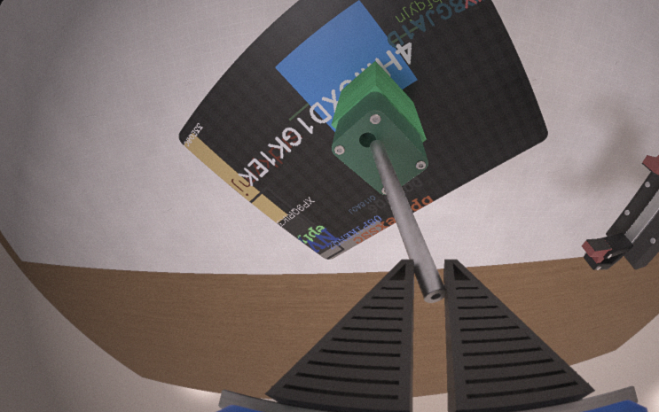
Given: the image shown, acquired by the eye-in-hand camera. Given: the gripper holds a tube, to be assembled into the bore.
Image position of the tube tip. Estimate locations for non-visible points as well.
[376, 145]

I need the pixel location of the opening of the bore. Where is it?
[367, 140]

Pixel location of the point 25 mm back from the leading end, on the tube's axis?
[385, 169]

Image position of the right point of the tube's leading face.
[383, 145]

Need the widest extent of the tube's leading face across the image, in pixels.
14

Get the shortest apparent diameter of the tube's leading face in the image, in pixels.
12

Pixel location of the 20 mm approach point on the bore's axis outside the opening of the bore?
[367, 157]

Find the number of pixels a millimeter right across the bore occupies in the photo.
1.7

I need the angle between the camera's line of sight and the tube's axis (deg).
30

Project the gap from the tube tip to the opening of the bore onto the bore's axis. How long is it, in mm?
6.1 mm

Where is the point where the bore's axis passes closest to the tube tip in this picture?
[367, 145]

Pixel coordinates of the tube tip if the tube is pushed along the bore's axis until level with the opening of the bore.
[376, 141]

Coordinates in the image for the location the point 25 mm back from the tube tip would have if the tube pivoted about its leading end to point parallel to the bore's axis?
[377, 169]

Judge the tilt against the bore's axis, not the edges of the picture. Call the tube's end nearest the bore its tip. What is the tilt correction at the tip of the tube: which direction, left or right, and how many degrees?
Right, 9°

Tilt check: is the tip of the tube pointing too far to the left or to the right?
left

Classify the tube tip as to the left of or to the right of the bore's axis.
right

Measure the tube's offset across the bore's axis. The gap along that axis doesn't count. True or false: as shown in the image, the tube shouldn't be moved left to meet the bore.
False

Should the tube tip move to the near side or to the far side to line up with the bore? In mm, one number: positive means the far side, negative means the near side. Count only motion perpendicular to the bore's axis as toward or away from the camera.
-0.8

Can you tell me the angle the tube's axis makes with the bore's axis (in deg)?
9
